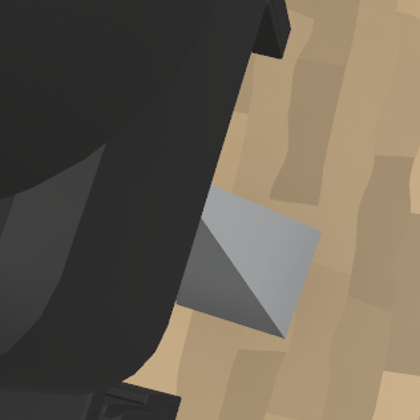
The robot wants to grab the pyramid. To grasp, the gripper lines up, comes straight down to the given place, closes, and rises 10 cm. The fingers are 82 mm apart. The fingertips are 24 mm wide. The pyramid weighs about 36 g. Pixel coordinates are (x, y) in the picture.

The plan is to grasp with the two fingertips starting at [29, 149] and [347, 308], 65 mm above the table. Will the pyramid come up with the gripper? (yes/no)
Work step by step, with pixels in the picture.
Way in: clear.
The fingers overlap it by 14 mm from their tips.
Width at the pads: 11 mm
Once gripped, the pads press on it about 10° from head-on.
Weight: about 36 g
Center of mass: [235, 250], 0 mm horizontally from the middle of where it's gripped
The pads can hold that.
Answer: yes
